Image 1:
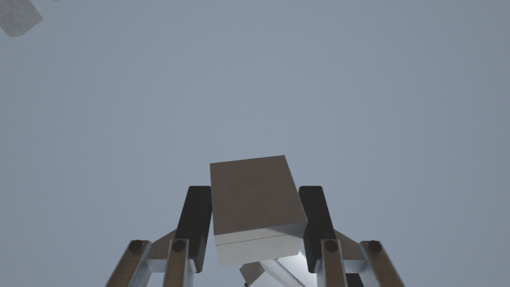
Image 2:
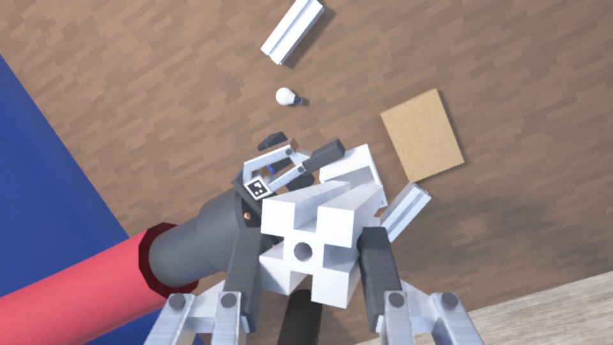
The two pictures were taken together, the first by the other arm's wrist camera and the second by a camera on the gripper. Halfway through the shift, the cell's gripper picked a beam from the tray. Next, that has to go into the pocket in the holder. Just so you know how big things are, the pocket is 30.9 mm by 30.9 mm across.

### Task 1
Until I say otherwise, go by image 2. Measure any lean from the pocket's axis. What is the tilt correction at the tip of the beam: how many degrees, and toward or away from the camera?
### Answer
26° toward the camera
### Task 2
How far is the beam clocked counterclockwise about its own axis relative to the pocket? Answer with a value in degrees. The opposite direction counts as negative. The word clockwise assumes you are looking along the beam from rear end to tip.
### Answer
-23
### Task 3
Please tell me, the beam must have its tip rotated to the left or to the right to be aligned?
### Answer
To the left.
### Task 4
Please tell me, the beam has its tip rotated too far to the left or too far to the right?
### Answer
Too far to the right.
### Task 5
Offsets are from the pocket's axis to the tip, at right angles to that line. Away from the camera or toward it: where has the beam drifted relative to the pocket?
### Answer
Toward it
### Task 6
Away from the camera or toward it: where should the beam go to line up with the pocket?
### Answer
Away from it
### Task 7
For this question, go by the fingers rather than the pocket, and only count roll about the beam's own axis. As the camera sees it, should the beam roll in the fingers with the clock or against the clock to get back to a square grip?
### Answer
against the clock
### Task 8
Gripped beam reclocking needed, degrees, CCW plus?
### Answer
+5°
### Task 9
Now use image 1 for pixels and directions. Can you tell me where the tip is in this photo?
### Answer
x=256, y=244
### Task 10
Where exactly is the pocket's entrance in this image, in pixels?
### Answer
x=253, y=225
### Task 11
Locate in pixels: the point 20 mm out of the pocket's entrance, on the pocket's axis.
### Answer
x=252, y=244
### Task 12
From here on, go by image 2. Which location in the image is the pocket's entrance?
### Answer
x=354, y=192
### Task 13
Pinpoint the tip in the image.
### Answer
x=355, y=207
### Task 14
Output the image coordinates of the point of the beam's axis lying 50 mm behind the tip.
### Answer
x=335, y=224
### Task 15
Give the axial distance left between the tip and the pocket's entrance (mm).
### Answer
21 mm
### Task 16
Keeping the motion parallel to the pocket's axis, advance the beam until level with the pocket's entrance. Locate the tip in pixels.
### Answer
x=353, y=189
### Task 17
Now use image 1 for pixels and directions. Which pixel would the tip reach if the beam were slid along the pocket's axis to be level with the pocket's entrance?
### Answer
x=257, y=224
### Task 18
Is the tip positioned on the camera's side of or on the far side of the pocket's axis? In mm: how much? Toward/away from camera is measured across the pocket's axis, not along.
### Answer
Far side, 1 mm
